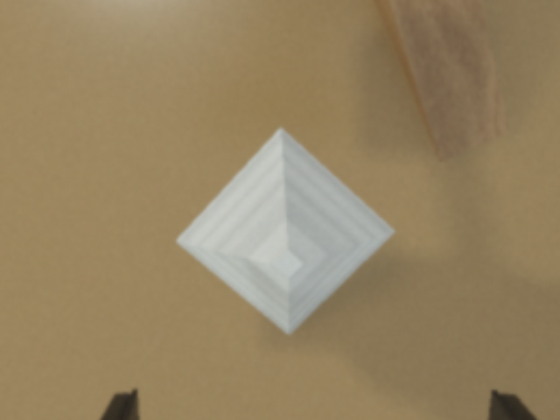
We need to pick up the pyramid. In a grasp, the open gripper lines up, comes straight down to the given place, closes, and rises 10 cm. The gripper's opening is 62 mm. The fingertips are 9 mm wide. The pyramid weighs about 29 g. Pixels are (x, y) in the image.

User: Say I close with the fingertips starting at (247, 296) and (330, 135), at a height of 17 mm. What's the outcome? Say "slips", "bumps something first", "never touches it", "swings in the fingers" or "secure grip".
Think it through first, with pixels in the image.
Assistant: Way in: clear.
The fingers overlap it by 10 mm from their tips.
They meet a corner or a slope.
That's too steep for friction to hold.
Answer: slips
